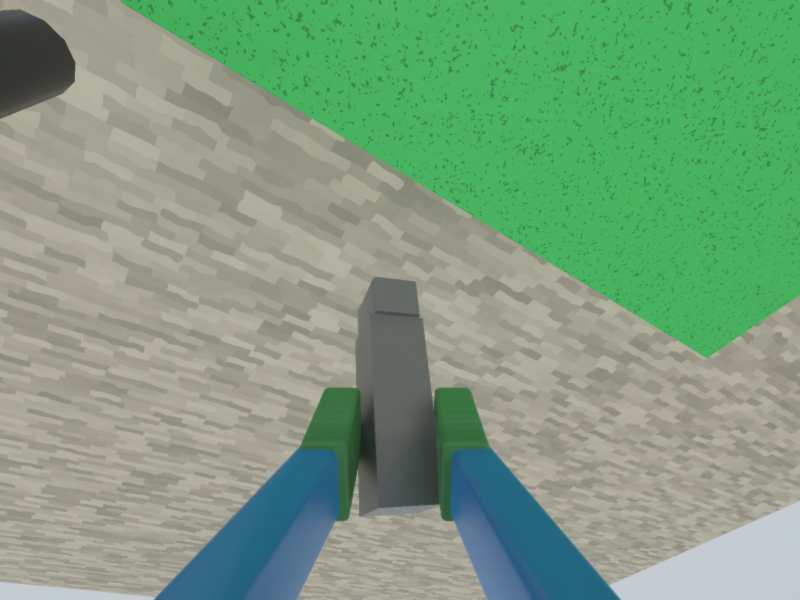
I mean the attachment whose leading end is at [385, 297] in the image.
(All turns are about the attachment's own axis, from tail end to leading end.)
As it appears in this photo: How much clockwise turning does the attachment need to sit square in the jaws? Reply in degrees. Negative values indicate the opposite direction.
-19
